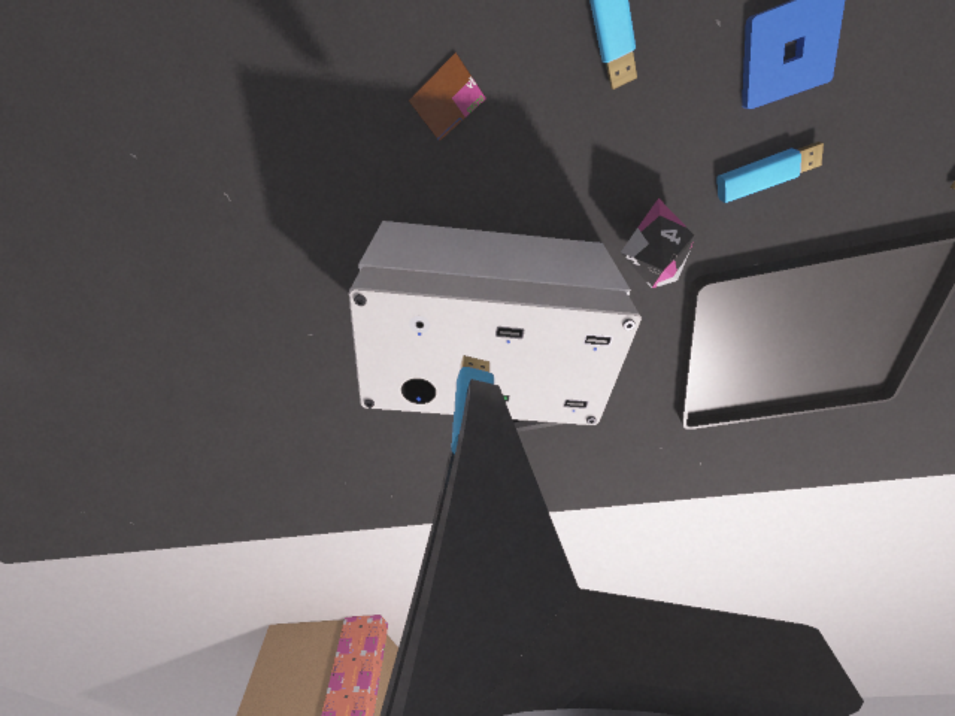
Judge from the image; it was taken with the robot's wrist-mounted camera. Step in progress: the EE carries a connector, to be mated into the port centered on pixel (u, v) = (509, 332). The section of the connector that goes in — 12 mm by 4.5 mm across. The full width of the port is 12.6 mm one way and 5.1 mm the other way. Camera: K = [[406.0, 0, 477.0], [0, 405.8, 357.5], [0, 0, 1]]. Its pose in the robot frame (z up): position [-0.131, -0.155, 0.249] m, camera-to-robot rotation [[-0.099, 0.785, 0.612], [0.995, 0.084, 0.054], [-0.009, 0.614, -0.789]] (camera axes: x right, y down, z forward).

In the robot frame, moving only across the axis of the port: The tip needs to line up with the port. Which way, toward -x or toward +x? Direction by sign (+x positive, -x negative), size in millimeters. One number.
0.5

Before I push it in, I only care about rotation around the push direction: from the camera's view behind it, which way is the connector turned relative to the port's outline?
Clockwise

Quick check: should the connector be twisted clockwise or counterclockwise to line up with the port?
counterclockwise

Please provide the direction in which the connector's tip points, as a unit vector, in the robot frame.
[0.08, 0.00, -1.00]

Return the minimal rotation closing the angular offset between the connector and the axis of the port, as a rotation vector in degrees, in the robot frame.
[0, 4, 0]

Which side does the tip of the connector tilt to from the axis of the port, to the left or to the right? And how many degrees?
1° left

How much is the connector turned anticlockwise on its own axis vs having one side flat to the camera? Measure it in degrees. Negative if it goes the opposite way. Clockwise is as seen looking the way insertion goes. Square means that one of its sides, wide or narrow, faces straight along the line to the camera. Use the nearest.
-16

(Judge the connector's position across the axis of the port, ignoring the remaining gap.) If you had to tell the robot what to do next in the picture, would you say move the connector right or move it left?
I'd say move it right.

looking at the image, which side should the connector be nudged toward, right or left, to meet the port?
right

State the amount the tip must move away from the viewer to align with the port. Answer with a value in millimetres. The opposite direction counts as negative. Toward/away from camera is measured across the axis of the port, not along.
3.0

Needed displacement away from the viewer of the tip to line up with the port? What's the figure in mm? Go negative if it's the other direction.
3.0

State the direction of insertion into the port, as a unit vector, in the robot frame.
[0.00, 0.00, -1.00]

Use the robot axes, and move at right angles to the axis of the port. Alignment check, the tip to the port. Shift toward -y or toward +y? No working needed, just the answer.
+y
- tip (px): (475, 361)
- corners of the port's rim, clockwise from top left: (497, 327), (523, 329), (521, 338), (496, 335)
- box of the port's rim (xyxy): [496, 327, 523, 338]
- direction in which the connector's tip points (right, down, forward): [0.00, -0.55, 0.83]
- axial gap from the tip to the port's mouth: 25.6 mm
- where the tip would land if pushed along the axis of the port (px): (476, 328)
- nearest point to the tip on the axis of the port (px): (513, 366)
